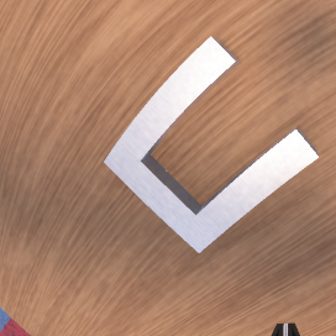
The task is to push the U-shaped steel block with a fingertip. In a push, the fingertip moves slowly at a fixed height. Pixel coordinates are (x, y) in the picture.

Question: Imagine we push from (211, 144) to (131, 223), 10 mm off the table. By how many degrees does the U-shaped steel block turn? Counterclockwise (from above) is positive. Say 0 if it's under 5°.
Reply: 0
